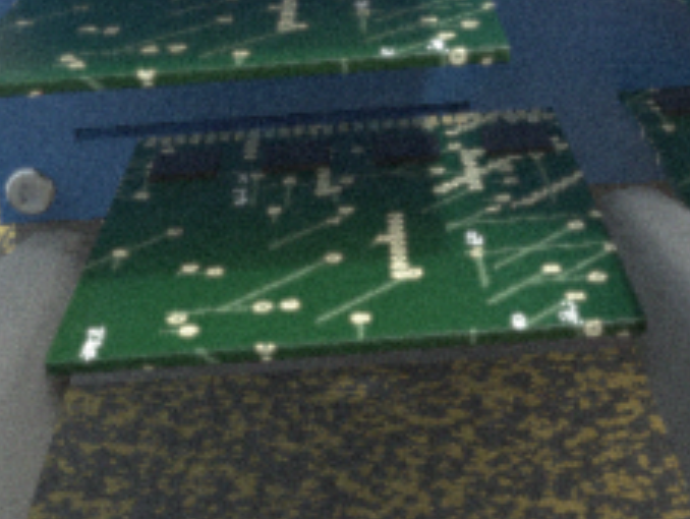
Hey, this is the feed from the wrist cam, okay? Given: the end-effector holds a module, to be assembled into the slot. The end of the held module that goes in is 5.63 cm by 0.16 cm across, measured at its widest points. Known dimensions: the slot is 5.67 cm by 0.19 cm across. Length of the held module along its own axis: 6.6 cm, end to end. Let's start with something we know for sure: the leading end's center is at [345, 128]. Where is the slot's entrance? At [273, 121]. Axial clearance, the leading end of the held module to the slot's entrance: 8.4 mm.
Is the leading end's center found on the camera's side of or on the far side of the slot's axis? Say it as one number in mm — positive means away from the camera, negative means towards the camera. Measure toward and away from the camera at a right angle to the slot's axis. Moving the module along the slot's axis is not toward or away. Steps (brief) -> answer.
Leading end at [345, 128], slot at [273, 121]
Gap along the axis ≈ 8.4 mm
Pushed straight in, it lands at [345, 109]
Its miss has a component of 17.1 px towards the camera
Scale that way ≈ 6.73 px/mm
Offset = 17.1 / 6.73 = 2.5 mm
Answer: -2.5

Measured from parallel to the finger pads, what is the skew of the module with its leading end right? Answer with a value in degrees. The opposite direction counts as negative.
0
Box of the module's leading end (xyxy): [144, 107, 546, 148]
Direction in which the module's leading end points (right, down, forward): [0.00, -0.29, 0.96]
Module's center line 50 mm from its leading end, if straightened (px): [345, 276]
